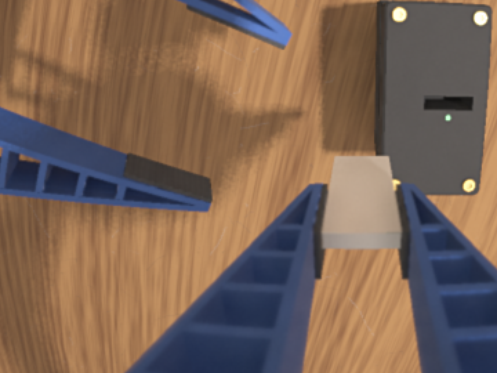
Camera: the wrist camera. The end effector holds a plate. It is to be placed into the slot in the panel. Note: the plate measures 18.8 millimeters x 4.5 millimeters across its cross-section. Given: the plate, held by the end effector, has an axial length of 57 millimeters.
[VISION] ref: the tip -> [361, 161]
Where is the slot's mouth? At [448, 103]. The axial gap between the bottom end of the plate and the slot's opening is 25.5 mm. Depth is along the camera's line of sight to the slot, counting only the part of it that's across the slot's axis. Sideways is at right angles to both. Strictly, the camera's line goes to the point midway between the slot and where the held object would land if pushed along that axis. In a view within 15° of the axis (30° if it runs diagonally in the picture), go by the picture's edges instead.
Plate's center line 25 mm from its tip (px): [361, 189]
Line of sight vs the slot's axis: 16°
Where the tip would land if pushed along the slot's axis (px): [361, 141]
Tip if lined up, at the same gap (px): [462, 118]
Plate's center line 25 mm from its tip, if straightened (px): [361, 189]
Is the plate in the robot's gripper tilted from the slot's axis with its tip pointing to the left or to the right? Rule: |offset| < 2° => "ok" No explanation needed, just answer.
ok
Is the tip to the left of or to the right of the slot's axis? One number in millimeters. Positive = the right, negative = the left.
-38.2
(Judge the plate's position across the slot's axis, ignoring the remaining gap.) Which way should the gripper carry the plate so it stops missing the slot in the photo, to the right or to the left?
It should carry it to the right.
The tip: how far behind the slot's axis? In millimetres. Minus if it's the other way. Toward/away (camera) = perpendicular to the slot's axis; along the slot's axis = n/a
2.2
